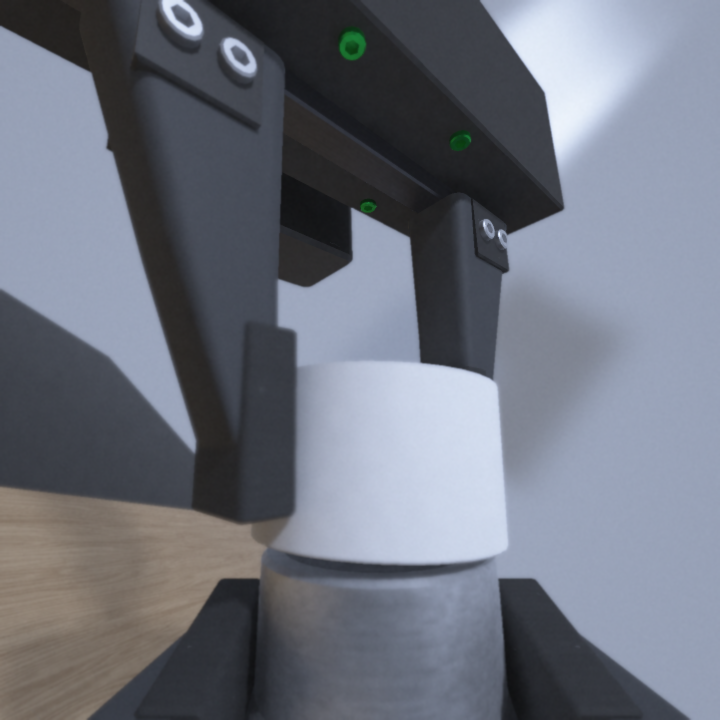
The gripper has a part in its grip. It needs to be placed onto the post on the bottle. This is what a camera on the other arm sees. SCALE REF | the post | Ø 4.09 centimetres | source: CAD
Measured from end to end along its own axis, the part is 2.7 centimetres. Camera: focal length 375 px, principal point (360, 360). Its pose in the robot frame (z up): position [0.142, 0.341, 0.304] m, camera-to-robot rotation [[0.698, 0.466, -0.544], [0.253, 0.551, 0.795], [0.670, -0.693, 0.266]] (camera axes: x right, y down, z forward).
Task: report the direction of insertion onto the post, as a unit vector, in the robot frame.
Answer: [0.59, 0.34, -0.73]

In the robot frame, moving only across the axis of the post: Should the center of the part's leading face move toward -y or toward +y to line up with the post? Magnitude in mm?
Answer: 0.0 mm

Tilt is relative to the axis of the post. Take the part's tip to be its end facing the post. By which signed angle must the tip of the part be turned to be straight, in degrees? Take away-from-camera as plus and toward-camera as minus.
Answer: +2°

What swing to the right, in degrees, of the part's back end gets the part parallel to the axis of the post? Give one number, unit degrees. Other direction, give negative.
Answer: -2

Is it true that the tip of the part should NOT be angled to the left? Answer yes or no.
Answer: yes

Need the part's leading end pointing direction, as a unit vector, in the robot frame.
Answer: [0.57, 0.30, -0.76]

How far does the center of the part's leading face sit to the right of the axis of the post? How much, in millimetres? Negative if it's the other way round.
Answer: 0.0
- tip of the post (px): (377, 544)
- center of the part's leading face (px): (376, 534)
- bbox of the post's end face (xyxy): [267, 524, 490, 579]
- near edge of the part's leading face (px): (377, 564)
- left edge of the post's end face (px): (270, 544)
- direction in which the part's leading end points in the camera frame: [-0.04, 0.96, -0.28]
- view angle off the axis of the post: 78°
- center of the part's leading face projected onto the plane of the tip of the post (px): (377, 544)
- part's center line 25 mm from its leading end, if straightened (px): (374, 398)
